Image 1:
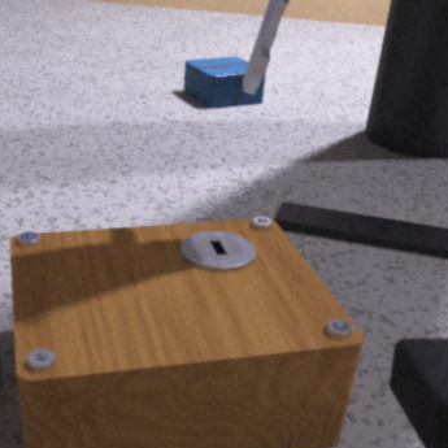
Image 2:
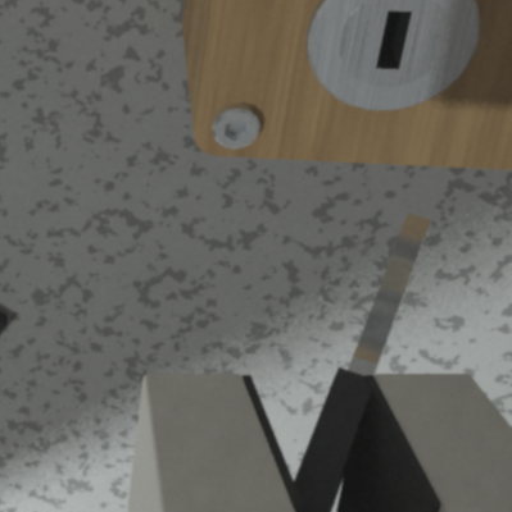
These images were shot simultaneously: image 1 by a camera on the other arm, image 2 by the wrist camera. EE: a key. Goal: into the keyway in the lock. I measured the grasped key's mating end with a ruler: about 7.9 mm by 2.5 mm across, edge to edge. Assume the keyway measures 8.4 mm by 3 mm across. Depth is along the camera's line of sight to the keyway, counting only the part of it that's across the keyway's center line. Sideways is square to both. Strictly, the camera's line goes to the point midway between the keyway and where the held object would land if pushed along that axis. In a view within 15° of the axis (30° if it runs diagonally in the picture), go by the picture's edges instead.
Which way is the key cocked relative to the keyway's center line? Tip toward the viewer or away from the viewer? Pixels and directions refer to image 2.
Toward
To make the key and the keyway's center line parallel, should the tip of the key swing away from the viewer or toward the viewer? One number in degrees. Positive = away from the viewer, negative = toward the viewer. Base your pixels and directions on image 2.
6
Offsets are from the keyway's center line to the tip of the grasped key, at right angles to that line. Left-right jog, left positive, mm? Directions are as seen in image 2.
-3.9 mm
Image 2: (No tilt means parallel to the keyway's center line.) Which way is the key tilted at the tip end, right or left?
Right
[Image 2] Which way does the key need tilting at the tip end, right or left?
Left
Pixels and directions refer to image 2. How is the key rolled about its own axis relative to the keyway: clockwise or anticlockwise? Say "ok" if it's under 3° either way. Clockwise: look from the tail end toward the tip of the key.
ok
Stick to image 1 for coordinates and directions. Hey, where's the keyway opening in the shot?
(218, 247)
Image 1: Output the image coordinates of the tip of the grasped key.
(248, 92)
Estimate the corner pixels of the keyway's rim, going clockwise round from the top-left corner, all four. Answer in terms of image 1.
(209, 241), (219, 240), (227, 254), (217, 255)
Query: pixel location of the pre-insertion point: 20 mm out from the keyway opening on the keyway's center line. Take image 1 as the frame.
(224, 182)
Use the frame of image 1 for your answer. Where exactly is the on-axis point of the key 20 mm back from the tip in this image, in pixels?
(276, 11)
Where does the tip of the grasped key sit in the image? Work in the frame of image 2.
(417, 223)
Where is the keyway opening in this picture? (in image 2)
(393, 40)
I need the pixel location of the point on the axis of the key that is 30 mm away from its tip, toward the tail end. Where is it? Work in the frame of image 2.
(336, 437)
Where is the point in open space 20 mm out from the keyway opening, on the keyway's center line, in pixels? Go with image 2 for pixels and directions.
(420, 115)
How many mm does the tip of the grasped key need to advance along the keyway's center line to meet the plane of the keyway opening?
44.1 mm
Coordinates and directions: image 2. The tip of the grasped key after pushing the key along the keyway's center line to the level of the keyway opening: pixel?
(359, 38)
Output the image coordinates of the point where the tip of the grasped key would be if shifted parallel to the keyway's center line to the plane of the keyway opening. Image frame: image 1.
(232, 246)
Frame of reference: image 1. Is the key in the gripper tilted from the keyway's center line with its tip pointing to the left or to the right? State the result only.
Left
